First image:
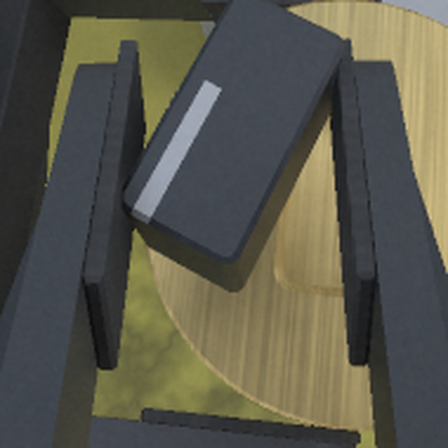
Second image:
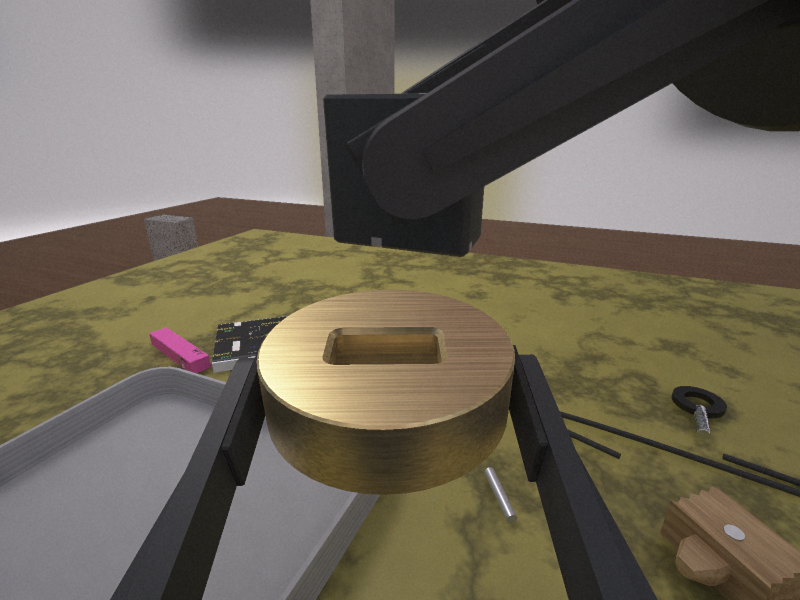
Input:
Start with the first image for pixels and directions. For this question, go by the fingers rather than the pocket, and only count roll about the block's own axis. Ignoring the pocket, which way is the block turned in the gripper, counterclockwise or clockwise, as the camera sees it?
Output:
It's turned clockwise in the gripper.
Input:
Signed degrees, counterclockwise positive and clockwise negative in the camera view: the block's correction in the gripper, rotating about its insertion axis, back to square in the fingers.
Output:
27.8°
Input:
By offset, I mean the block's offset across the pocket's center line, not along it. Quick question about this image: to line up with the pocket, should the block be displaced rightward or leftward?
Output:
It should be displaced rightward.
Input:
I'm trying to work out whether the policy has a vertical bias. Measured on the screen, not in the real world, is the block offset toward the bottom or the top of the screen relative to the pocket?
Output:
Bottom
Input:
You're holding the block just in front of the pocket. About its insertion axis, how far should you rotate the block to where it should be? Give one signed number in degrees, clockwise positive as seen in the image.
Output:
-21.4°
